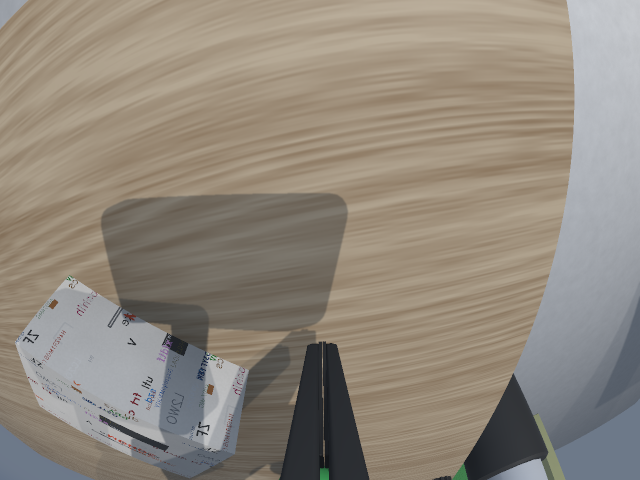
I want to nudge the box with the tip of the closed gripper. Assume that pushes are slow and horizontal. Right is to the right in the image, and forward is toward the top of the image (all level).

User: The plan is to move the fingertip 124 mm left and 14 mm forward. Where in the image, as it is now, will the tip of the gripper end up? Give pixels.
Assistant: [15, 293]

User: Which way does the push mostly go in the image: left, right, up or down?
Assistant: left

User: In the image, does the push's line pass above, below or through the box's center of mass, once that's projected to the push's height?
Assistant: Above it

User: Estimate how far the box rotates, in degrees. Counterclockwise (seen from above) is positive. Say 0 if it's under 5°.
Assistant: 15
